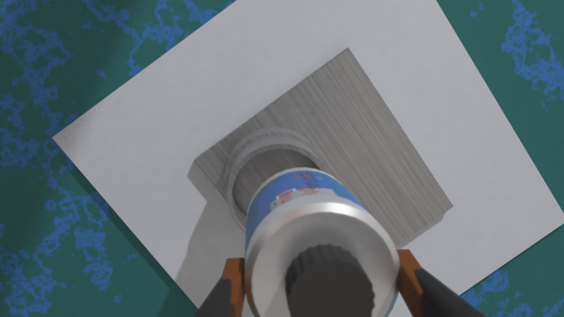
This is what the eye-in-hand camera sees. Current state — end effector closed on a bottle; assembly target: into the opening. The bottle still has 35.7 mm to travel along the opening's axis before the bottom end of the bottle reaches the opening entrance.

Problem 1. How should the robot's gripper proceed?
Swing the bottle's tail end 3° further from the camera, pivoting on its leading end. Move the bottle 5.2 mm to the left and 1.8 mm nearer to the camera. Then guide it straight in.
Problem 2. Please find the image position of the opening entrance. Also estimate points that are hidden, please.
(279, 195)
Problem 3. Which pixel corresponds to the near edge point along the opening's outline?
(265, 151)
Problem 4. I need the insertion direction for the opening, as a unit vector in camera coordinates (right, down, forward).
[-0.08, -0.20, 0.98]
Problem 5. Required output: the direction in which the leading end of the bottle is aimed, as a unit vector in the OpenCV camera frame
[-0.06, -0.15, 0.99]
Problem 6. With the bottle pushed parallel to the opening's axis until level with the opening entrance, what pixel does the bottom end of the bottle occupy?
(291, 195)
